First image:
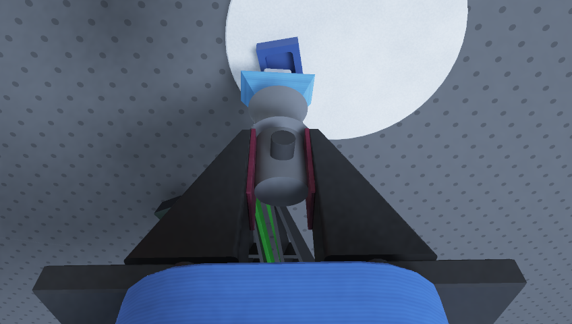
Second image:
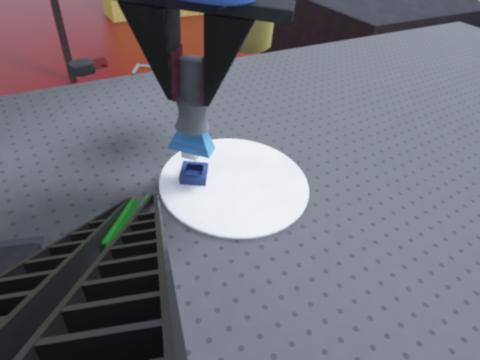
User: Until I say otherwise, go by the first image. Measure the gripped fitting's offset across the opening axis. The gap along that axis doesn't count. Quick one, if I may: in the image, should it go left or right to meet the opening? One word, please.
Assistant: right
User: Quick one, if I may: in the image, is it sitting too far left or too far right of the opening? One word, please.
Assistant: left
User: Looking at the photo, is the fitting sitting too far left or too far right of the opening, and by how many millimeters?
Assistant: Too far left, 2 mm
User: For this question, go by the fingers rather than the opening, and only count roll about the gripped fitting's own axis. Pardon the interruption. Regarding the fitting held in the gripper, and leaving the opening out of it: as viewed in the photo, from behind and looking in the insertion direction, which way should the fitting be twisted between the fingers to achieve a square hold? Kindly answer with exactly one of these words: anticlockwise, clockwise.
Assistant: anticlockwise
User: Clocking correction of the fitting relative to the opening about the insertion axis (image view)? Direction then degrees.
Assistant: CCW 14 deg
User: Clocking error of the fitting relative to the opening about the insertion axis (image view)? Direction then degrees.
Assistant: CW 14 deg
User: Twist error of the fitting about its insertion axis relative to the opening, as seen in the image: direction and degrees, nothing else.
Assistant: clockwise 14°
